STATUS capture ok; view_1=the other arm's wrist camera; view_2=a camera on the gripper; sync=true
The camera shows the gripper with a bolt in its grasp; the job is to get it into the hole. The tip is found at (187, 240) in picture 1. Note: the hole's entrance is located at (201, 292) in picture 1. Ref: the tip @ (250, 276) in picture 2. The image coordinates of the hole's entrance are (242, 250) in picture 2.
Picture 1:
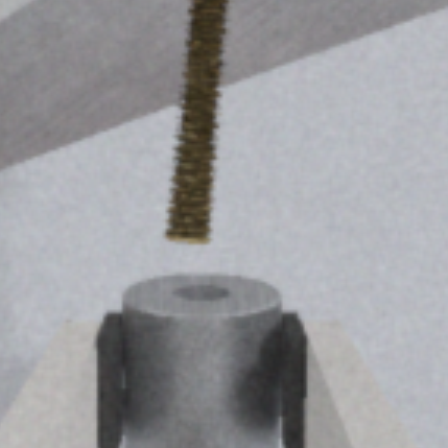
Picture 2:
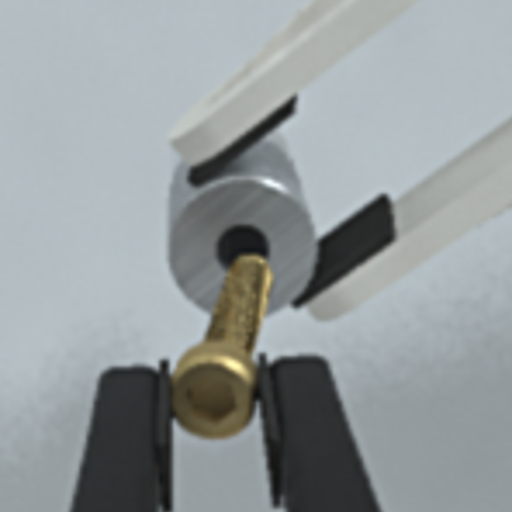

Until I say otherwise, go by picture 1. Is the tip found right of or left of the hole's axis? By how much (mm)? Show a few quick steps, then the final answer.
Tip at (187, 240), hole at (201, 292)
Gap along the axis ≈ 6.5 mm
Pushed straight in, it lands at (187, 291)
Its miss has a component of 14.3 px left
Scale that way ≈ 8.14 px/mm
Offset = 14.3 / 8.14 = 1.8 mm
Answer: 1.8 mm left
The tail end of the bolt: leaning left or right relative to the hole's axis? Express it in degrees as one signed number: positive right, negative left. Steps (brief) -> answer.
Tip at (187, 240)
20 mm back along its center line: (202, 76)
If it were straight, that would be at (187, 77)
The difference has a component of 15.1 px right
At about 8.36 px/mm, that's 15.1 / 8.36 = 1.8 mm
Its tail end leans asin(1.8 / 20) = 5° that way, so its tip points left
Answer: 5
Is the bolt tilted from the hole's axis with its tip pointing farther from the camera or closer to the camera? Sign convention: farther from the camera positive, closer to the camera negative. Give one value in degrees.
-6
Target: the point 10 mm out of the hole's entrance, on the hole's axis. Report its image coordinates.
(201, 213)
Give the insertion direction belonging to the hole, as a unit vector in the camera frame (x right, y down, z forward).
[0.00, 0.96, 0.28]
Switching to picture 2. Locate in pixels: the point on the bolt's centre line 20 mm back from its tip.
(234, 326)
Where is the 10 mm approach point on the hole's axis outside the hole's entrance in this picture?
(245, 272)
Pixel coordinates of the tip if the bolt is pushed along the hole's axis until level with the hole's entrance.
(248, 262)
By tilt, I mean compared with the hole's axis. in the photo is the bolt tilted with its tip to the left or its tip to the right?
right
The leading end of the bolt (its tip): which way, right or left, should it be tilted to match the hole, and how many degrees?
Left, 8°
